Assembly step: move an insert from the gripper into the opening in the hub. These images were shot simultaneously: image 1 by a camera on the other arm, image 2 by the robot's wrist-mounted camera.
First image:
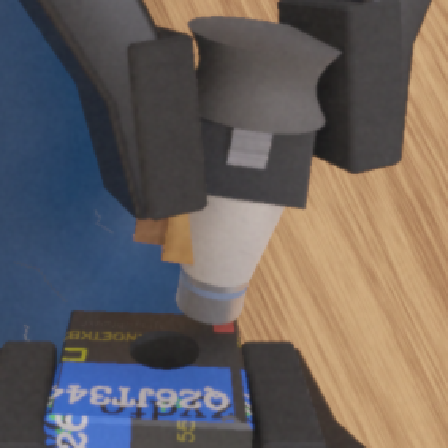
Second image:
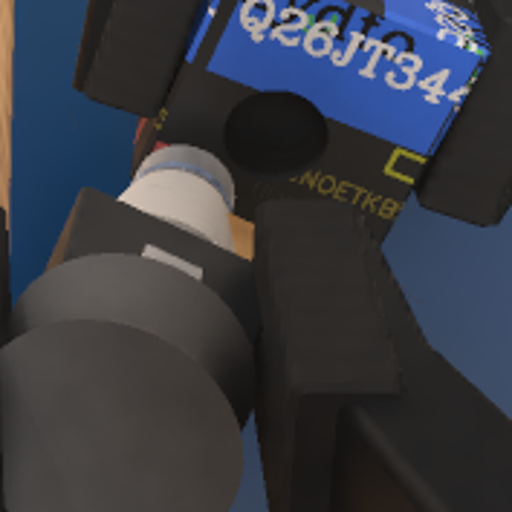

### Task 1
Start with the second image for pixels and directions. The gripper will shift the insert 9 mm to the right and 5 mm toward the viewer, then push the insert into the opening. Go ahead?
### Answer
Not yet. Swing the insert's rear end 6.1° to the right and 4.8° away from the viewer, pivoting on its tip. Then make that move, and push it straight in.
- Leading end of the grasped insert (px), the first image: x=208, y=306
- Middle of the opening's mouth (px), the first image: x=164, y=349
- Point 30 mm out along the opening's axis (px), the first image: x=169, y=152
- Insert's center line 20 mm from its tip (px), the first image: x=233, y=186
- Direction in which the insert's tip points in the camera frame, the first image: [-0.13, 0.90, 0.42]
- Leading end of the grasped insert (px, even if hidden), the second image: x=184, y=189
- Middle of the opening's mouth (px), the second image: x=275, y=136
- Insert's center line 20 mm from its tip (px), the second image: x=151, y=292
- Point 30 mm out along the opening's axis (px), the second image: x=284, y=319
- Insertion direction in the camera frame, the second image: [0.11, -0.37, 0.92]
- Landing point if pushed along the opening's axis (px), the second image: x=185, y=173
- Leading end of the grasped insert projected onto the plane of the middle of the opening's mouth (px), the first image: x=207, y=323
